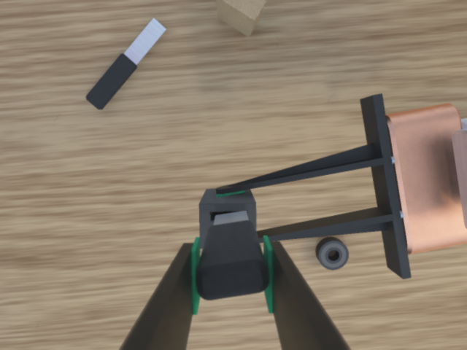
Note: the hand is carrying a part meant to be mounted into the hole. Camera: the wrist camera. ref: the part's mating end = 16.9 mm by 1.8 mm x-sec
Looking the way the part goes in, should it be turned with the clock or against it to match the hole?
With it

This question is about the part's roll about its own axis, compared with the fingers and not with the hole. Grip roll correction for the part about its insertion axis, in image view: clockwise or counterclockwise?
clockwise

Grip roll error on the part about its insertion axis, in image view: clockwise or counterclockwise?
counterclockwise

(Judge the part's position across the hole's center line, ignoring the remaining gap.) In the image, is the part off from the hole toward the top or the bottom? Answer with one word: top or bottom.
top

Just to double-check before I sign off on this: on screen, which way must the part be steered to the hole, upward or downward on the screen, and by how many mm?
Downward, 1.6 mm

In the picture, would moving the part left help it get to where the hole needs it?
Yes
